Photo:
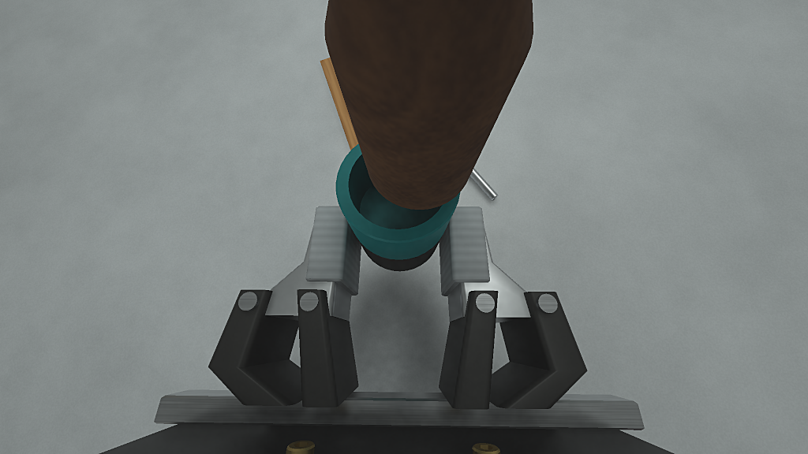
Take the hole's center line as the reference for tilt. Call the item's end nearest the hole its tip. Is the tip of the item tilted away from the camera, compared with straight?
Yes
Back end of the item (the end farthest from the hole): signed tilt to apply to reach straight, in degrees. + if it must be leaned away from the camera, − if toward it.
3°
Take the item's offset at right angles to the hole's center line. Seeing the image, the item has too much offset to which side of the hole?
The right
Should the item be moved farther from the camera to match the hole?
No
